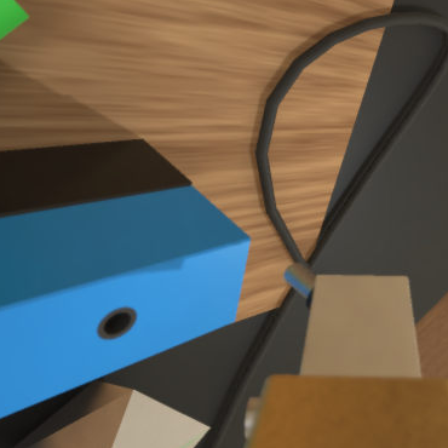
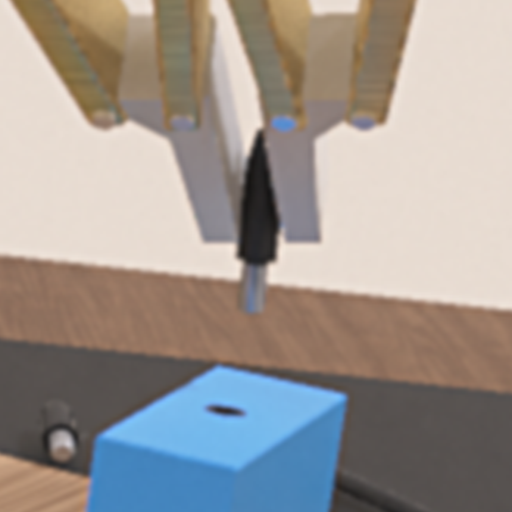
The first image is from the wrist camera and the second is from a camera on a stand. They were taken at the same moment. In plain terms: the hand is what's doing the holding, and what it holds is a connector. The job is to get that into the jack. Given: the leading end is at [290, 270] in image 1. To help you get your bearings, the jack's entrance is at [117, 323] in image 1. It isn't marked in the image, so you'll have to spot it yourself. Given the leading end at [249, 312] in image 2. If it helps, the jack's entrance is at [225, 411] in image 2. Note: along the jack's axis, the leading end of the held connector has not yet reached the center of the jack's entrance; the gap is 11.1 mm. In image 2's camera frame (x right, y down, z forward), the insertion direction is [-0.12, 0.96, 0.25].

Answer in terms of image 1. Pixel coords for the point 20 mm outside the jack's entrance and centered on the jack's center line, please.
[162, 386]

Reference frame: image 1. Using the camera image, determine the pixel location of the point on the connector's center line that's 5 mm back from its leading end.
[303, 281]

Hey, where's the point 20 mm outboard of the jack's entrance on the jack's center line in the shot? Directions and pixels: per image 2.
[240, 310]

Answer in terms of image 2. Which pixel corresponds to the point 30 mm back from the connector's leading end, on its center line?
[266, 166]

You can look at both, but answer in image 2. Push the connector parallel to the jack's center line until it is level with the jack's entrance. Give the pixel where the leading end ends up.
[241, 365]

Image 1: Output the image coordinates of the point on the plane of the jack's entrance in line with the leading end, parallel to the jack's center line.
[264, 246]

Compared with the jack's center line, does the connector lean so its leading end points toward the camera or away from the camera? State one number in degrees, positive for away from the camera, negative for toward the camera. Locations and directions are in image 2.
0

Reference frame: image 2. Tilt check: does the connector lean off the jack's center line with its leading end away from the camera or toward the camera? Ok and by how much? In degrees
0°

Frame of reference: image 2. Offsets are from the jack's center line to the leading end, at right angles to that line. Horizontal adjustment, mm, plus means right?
-1.8 mm

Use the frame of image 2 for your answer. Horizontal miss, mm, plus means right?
1.8 mm

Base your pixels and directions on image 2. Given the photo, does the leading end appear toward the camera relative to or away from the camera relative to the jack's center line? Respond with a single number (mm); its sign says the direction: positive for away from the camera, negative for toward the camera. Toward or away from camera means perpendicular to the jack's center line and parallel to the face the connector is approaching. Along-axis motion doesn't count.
37.9

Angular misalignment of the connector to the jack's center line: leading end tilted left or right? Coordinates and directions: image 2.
right

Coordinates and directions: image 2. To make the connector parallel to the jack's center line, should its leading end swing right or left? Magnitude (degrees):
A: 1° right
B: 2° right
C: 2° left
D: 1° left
C

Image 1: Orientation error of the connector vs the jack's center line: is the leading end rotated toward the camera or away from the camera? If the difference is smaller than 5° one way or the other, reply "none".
none
